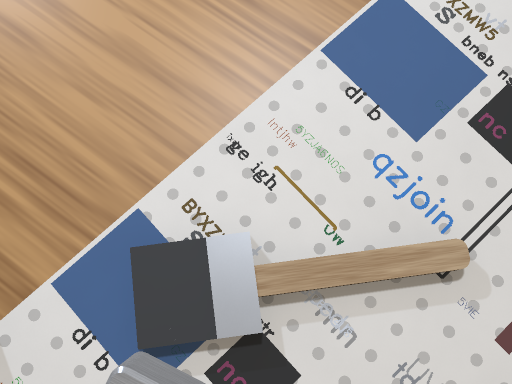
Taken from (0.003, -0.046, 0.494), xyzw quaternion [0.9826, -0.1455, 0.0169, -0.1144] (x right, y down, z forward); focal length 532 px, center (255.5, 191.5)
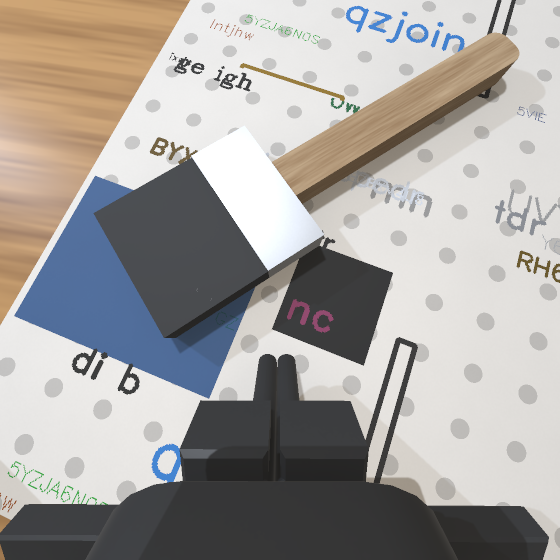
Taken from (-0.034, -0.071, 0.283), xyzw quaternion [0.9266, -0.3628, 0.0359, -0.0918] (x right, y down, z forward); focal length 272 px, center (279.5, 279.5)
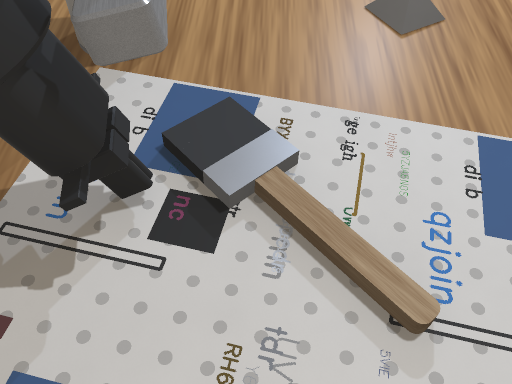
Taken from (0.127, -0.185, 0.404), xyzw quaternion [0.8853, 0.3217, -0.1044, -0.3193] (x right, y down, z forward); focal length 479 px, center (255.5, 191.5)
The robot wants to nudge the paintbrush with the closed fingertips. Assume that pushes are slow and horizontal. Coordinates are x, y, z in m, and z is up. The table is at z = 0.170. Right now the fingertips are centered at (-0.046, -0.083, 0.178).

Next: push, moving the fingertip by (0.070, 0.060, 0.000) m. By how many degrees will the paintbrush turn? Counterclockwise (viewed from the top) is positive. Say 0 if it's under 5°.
0

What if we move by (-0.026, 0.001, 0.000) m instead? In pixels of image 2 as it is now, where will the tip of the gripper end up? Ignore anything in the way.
(219, 434)
